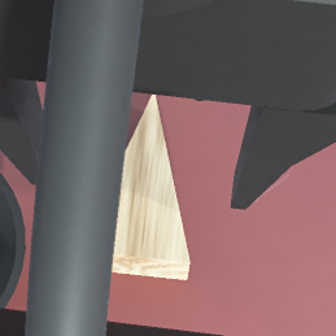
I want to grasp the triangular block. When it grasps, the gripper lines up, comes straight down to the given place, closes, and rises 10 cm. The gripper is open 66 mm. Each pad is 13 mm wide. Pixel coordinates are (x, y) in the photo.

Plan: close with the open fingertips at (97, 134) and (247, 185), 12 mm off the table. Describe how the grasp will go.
It's held firmly, and lifts cleanly.
